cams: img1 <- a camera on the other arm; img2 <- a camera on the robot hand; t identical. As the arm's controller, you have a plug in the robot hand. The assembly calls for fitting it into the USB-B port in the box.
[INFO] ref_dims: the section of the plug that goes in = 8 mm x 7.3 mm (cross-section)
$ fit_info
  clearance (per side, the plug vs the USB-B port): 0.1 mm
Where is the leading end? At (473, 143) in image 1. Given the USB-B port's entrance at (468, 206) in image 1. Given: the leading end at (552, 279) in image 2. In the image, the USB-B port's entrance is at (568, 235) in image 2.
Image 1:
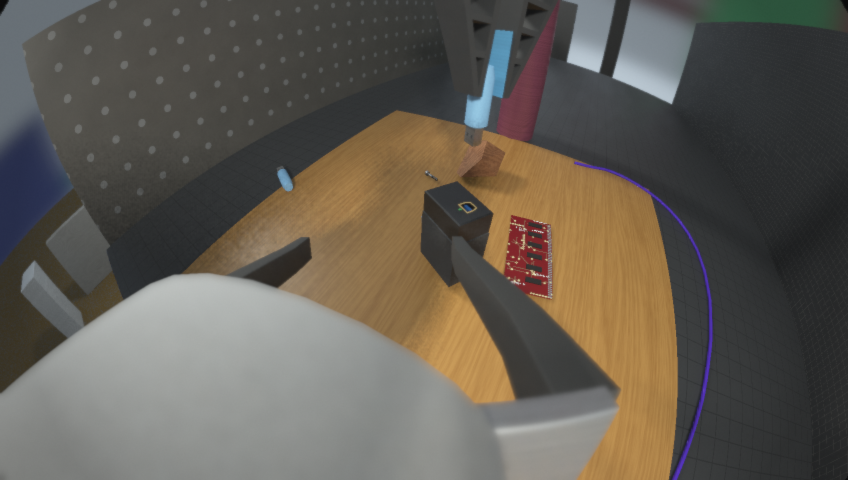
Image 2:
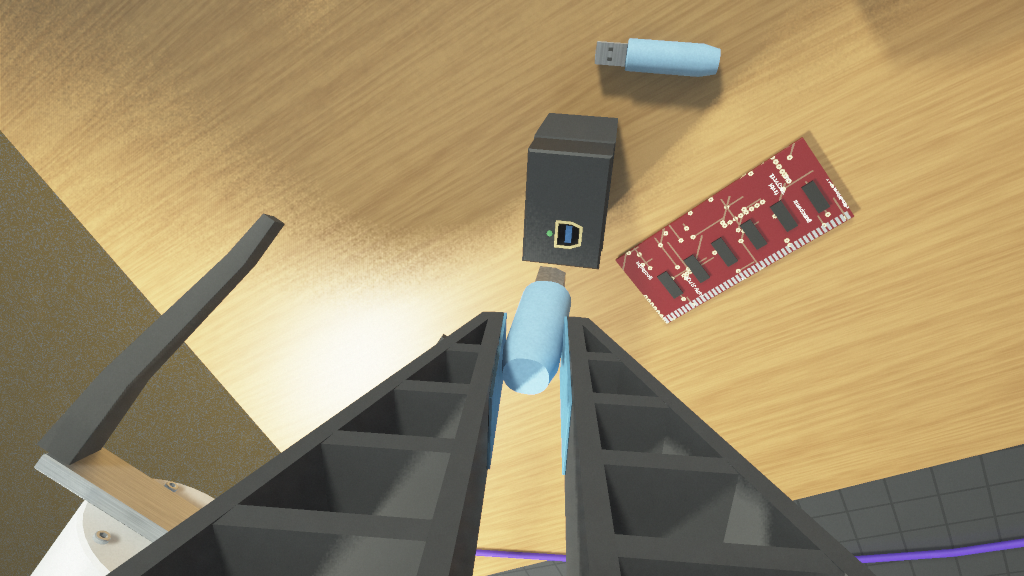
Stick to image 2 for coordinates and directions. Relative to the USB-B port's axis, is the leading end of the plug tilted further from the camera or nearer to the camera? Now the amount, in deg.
0°
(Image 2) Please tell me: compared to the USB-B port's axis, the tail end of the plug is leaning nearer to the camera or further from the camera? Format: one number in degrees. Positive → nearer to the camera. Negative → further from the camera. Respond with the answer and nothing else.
0
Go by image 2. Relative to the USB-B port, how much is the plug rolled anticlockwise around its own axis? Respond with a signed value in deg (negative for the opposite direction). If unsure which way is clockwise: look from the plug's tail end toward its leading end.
1
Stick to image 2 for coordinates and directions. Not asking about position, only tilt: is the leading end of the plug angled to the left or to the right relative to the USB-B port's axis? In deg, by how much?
0°
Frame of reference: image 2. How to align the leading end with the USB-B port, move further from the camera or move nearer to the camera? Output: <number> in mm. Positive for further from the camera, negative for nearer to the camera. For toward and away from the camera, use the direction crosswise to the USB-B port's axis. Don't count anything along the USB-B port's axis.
4.0
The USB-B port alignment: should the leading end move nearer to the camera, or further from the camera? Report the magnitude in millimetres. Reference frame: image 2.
further, 4.0 mm
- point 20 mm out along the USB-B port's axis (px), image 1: (472, 181)
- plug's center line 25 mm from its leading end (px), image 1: (479, 102)
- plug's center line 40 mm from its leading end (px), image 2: (530, 360)
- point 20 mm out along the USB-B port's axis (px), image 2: (562, 258)
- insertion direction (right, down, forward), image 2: [0.18, -0.45, 0.88]
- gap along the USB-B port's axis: 44.5 mm
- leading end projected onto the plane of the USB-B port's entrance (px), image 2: (567, 223)
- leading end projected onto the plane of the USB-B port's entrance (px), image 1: (463, 203)
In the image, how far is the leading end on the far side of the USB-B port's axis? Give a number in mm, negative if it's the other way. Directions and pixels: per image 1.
2.6
